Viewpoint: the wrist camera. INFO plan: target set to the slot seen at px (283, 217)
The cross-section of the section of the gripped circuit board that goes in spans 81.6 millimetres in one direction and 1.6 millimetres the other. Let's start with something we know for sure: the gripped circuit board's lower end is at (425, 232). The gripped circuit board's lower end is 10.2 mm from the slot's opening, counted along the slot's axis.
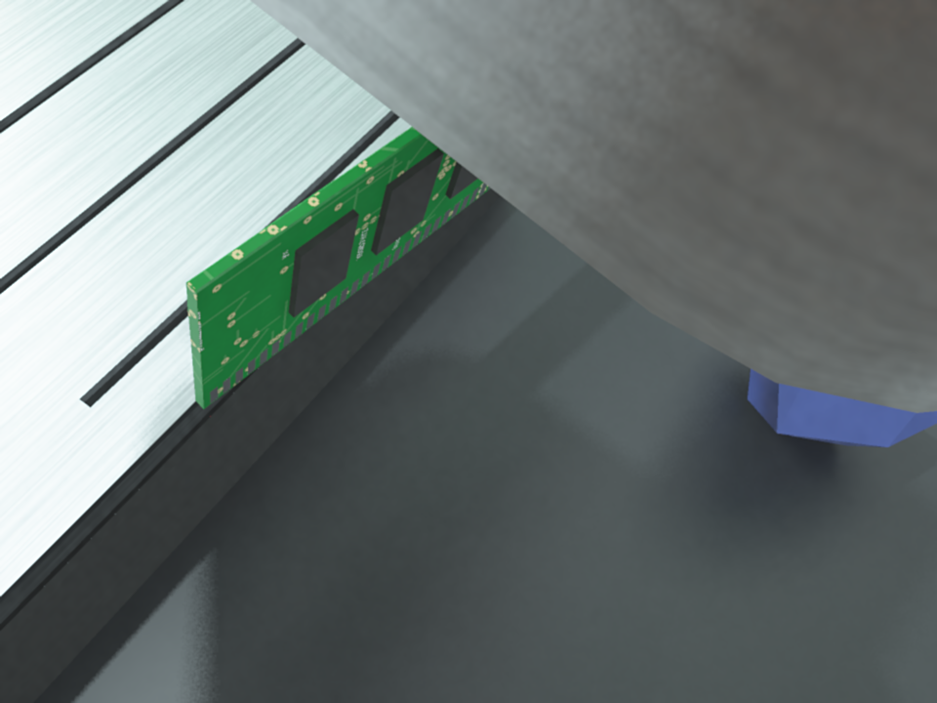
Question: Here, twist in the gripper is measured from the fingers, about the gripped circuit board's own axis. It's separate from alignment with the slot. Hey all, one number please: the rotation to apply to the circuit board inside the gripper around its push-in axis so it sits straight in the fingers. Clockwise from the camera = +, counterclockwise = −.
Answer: -6°
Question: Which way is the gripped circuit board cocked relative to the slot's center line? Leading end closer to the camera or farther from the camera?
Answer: farther
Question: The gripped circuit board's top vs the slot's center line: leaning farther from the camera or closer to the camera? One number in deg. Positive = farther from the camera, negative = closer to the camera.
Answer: -4
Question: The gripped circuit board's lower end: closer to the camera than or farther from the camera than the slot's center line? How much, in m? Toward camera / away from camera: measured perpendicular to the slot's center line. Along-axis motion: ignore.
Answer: closer, 0.0096 m
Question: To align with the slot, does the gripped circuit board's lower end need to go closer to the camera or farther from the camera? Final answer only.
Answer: farther
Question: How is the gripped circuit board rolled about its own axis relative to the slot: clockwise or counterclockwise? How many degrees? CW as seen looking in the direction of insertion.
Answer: clockwise, 8 degrees
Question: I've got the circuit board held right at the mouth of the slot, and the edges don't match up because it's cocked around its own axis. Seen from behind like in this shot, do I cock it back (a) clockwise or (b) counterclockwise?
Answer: b
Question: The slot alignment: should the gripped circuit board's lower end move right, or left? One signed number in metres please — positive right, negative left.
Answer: -0.0211
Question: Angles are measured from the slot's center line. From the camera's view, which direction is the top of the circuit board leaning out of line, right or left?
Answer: Right
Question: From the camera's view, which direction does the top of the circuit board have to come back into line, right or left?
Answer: Left
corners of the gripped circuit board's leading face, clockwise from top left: (207, 391), (589, 101), (596, 107), (215, 400)
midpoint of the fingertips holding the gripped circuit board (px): (468, 124)
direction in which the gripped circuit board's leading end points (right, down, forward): [-0.21, 0.43, 0.88]
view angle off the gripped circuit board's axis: 34 degrees
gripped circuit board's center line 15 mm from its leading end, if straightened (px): (434, 163)
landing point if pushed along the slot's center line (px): (420, 272)
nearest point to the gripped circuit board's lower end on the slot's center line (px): (280, 175)
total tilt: 7 degrees
